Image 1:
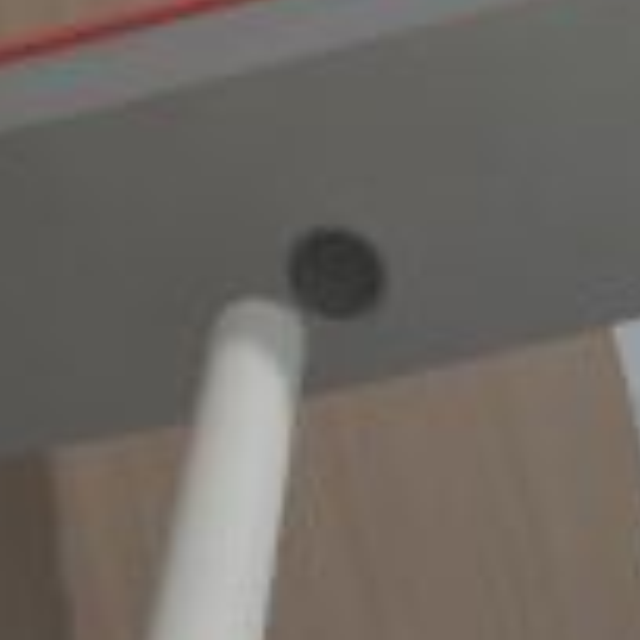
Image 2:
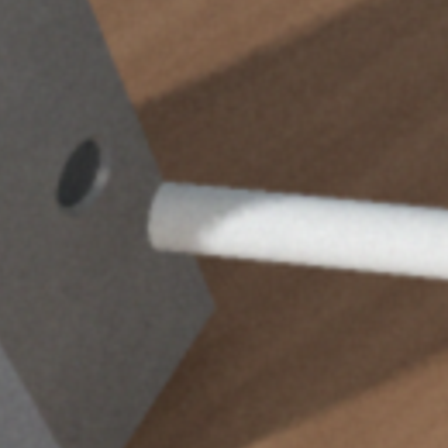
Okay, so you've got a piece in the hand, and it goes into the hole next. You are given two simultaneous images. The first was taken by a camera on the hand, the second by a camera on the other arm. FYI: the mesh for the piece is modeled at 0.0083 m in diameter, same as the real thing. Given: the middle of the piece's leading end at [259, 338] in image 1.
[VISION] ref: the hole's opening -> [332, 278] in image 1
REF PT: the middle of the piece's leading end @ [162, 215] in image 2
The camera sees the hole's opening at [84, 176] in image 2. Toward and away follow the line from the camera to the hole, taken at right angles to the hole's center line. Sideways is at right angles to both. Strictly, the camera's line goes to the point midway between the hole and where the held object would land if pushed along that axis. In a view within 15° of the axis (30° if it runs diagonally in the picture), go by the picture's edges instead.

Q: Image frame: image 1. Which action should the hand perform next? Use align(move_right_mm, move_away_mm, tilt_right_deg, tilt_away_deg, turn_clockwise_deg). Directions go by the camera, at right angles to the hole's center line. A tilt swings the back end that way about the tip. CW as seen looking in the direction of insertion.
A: align(3.1, -4.8, -11, -10, 0)
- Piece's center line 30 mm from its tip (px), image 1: [218, 556]
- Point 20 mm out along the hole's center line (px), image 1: [291, 355]
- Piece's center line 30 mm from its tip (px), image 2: [392, 238]
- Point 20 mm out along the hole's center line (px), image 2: [220, 225]
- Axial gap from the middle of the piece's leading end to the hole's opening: 9.2 mm
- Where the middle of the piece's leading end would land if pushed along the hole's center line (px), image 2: [102, 193]
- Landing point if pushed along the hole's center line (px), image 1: [279, 304]
